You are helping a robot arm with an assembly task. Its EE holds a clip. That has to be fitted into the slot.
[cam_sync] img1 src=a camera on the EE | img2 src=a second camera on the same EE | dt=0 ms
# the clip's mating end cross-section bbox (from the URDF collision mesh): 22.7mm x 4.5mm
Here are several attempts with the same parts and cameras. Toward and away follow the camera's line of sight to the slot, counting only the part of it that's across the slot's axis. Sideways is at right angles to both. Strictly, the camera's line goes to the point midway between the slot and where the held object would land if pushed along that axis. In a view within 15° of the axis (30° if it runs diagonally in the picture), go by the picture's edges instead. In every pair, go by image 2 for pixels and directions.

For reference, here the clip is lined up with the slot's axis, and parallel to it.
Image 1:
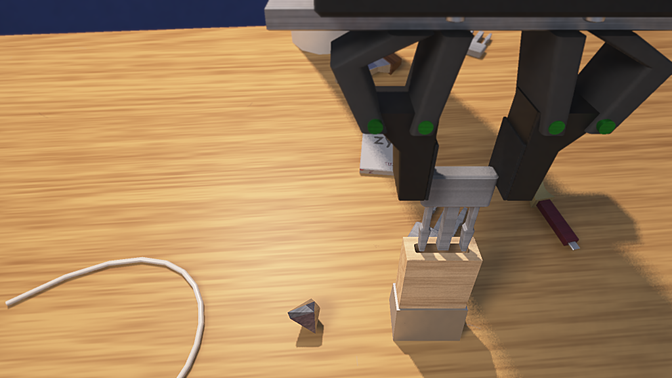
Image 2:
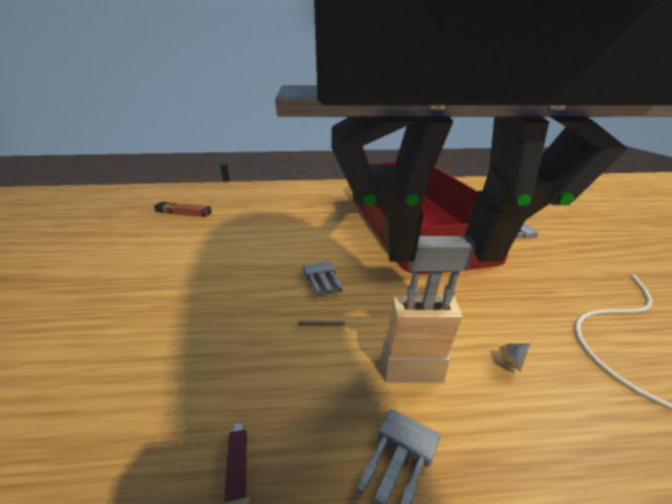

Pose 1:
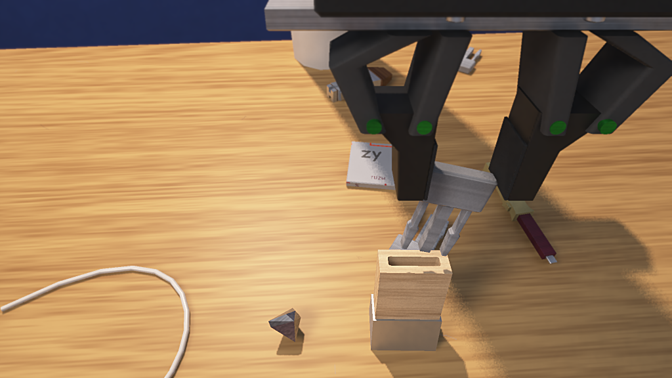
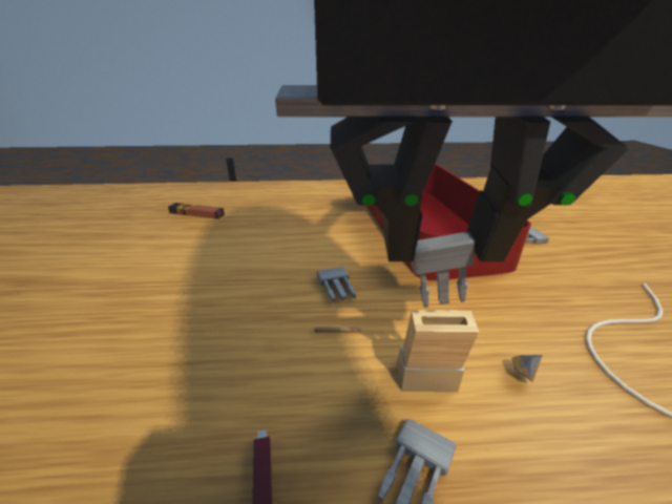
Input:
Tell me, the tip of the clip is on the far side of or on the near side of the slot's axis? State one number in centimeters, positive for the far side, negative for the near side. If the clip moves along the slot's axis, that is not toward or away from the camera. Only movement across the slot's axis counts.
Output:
0.2

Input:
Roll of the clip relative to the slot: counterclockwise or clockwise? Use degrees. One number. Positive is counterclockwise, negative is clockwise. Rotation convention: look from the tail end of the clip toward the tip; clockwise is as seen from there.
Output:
1

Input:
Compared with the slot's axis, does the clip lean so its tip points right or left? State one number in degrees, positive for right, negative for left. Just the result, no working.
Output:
11
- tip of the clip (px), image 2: (443, 301)
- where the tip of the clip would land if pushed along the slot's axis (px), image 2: (438, 315)
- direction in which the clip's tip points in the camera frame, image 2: [0.23, 0.72, 0.65]

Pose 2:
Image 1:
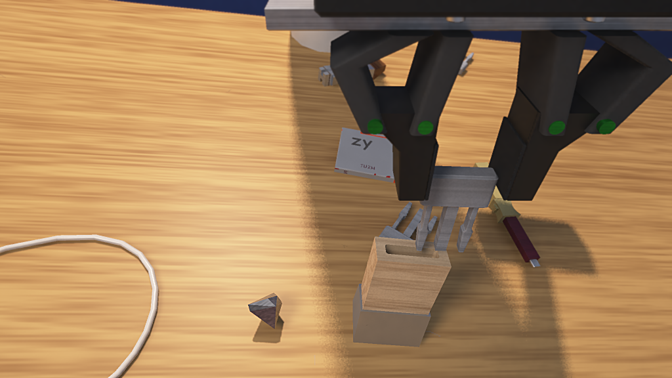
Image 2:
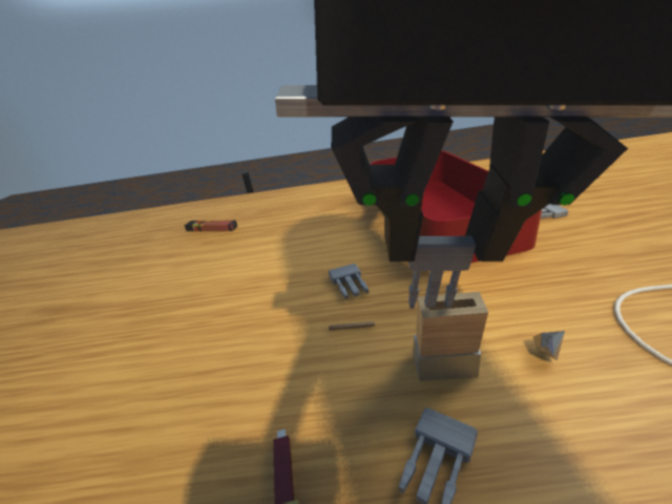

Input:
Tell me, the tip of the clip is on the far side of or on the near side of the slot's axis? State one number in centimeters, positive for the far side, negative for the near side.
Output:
-0.5

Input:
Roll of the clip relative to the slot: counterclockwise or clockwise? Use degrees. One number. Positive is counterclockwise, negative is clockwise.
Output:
-1

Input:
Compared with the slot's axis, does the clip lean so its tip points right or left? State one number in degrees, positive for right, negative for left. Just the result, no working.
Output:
-5
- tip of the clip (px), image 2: (429, 305)
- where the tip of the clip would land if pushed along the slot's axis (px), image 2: (429, 308)
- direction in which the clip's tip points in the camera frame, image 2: [0.03, 0.77, 0.64]

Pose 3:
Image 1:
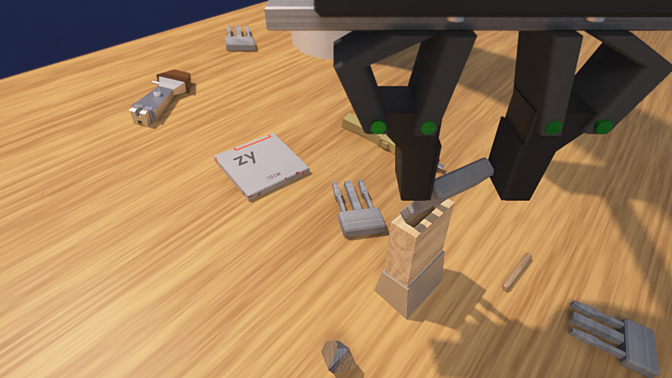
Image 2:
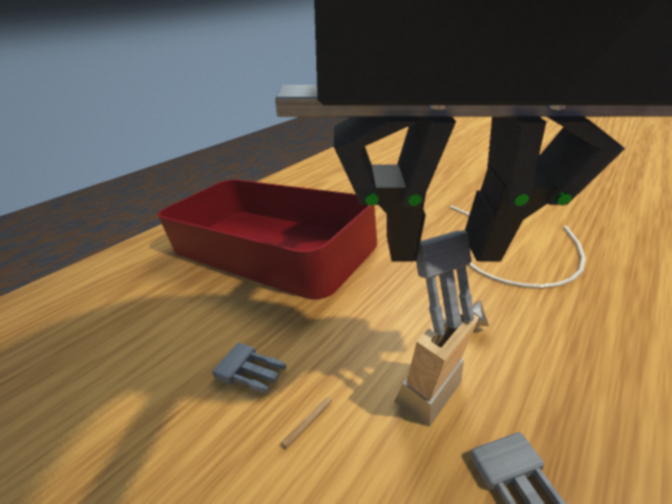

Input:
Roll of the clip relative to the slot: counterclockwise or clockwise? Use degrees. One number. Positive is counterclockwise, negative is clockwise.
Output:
-17

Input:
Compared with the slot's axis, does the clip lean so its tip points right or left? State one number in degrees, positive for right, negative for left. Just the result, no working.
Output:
25
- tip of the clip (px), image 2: (454, 326)
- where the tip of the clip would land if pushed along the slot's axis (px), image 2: (453, 329)
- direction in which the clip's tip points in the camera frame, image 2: [0.20, 0.97, 0.14]
